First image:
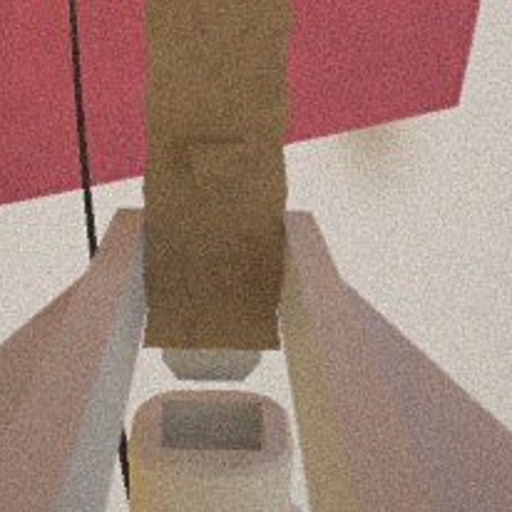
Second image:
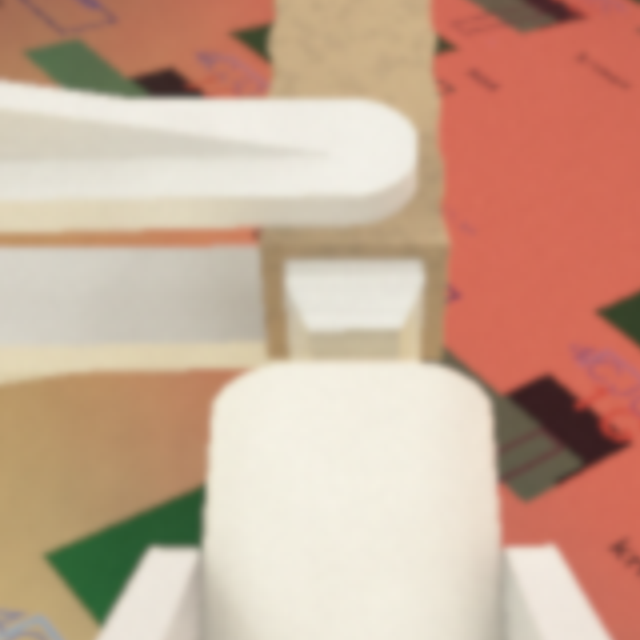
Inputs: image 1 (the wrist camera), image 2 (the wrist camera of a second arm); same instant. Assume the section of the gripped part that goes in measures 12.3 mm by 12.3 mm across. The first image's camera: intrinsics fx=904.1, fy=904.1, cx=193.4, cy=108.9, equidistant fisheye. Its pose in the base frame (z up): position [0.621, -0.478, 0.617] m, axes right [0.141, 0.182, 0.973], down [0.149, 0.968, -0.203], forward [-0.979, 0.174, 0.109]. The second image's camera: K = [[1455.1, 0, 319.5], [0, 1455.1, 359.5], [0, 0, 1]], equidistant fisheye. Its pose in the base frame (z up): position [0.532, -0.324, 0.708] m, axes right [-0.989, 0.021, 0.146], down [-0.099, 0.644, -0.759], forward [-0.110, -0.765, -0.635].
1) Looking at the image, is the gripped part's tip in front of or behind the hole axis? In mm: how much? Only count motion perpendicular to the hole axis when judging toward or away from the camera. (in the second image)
behind, 0.3 mm
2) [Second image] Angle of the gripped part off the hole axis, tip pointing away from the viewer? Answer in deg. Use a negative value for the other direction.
0.0
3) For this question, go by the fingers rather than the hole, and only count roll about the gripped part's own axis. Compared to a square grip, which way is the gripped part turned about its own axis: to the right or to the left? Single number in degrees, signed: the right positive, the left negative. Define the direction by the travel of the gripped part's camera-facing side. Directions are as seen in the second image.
0.0
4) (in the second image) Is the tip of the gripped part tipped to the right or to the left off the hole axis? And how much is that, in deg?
left, 0.2°
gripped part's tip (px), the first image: (211, 367)
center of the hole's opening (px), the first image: (211, 424)
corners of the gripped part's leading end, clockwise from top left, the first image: (181, 354), (242, 355), (243, 381), (178, 380)
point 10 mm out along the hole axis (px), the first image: (213, 357)
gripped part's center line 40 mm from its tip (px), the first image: (217, 61)
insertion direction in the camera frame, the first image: [-0.01, 0.99, 0.15]
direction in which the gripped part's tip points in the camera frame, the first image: [-0.01, 0.99, 0.15]
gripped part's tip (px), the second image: (354, 358)
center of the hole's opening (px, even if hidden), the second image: (356, 432)
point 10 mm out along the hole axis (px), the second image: (355, 343)
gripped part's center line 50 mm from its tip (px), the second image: (352, 16)
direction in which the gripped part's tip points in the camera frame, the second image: [-0.01, 0.78, -0.62]
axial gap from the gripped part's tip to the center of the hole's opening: 8.5 mm
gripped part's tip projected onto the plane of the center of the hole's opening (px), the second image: (355, 434)
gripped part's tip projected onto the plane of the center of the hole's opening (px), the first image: (209, 424)
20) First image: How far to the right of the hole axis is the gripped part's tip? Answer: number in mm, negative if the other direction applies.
-0.3
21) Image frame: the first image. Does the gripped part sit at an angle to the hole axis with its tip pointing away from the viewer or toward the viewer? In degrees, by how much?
toward, 0.2°
